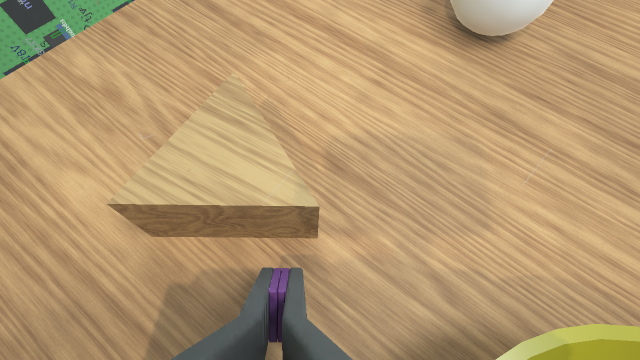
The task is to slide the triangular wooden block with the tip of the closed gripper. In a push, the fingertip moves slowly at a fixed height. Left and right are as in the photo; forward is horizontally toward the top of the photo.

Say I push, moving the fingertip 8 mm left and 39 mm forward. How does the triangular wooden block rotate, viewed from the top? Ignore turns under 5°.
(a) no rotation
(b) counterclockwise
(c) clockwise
b

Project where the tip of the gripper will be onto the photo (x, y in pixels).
(267, 188)

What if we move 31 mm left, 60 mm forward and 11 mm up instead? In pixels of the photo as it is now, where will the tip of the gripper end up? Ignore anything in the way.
(208, 127)

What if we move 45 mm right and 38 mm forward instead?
(401, 191)

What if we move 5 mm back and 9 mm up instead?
(278, 303)
